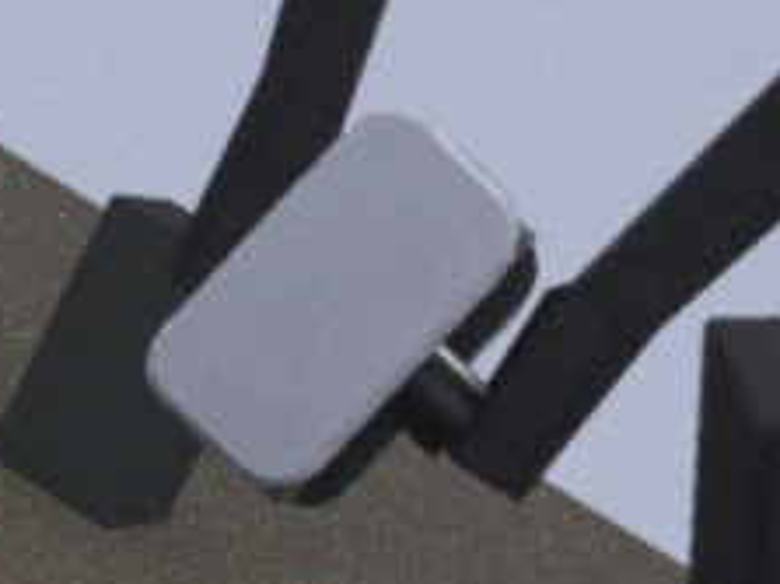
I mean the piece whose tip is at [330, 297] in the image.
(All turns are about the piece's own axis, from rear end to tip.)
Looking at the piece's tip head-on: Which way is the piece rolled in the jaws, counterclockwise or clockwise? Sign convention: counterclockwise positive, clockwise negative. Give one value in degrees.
-11

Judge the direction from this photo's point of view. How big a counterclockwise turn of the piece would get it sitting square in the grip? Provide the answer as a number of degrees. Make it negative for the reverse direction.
11

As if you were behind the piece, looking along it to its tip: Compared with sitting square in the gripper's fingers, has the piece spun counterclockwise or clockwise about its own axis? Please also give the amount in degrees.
11° counterclockwise
